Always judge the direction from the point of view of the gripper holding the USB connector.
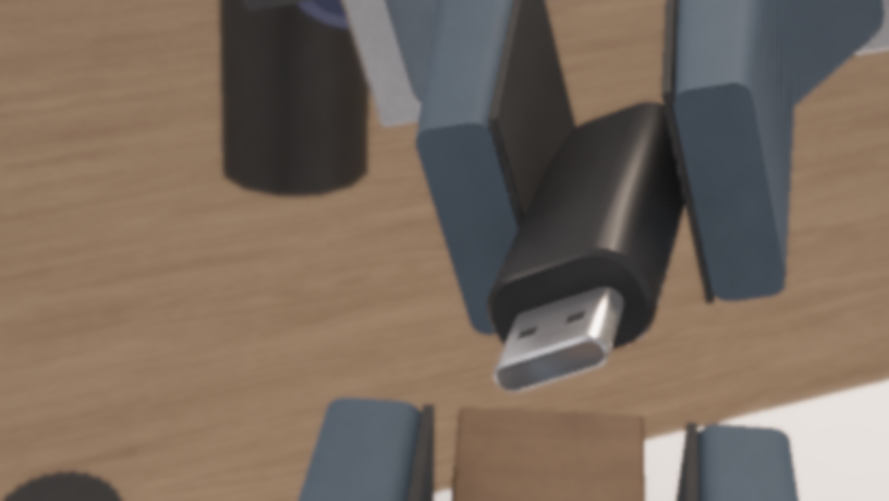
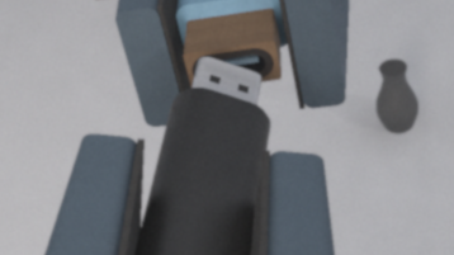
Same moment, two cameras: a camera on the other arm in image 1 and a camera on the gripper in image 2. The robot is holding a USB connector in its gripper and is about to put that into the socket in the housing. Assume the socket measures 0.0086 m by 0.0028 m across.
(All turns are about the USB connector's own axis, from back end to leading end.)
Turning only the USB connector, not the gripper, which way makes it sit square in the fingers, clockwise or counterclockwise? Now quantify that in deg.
14° counterclockwise
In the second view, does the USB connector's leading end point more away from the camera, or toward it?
Away
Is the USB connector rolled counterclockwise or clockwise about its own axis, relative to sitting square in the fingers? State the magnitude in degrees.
14° clockwise
